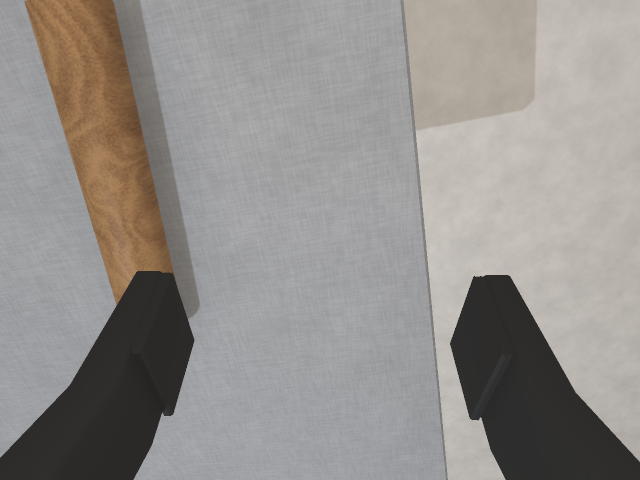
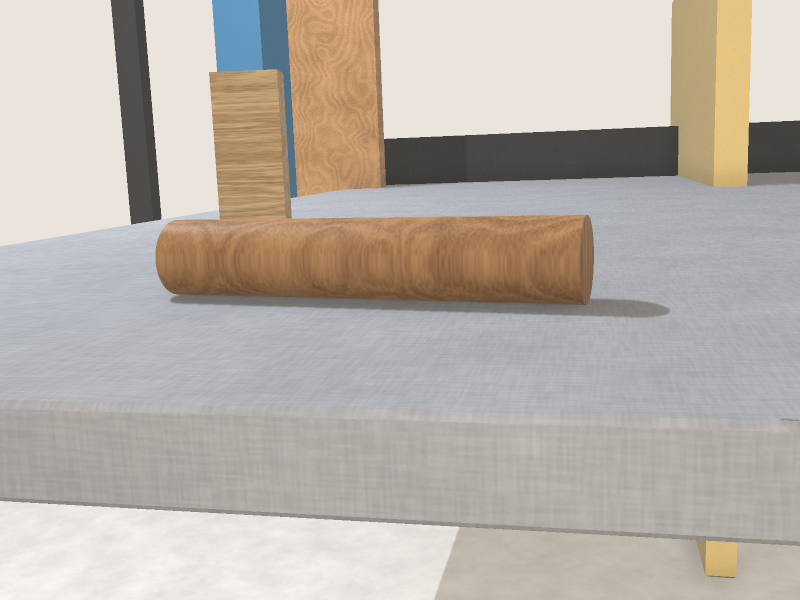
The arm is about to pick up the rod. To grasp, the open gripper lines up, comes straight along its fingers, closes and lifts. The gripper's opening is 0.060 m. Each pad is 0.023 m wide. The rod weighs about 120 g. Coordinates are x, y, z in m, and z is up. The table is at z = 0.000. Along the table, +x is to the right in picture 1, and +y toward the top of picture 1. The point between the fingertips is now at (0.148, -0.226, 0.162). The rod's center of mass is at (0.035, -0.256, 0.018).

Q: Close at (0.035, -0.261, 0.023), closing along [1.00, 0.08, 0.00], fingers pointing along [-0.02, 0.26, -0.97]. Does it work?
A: Yes
